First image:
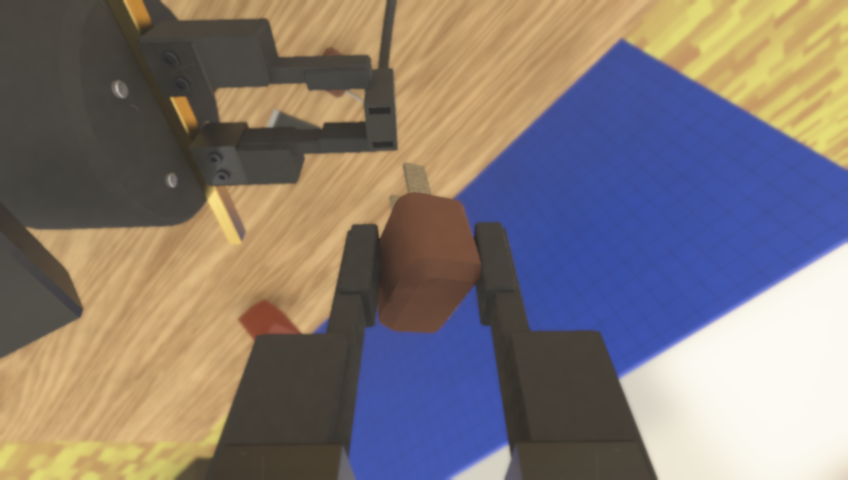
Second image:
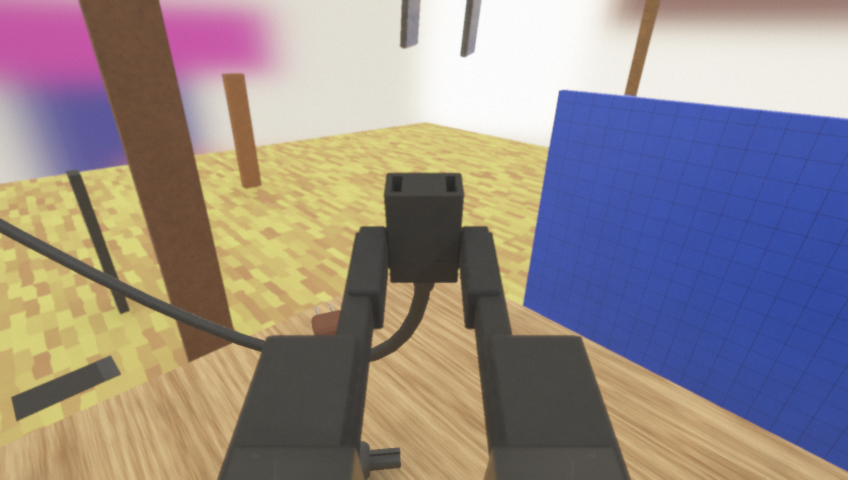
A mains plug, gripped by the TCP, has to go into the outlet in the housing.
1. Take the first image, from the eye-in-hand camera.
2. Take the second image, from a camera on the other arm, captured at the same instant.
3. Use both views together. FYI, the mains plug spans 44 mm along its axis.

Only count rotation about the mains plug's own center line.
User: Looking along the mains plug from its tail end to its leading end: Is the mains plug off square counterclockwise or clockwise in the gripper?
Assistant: Clockwise
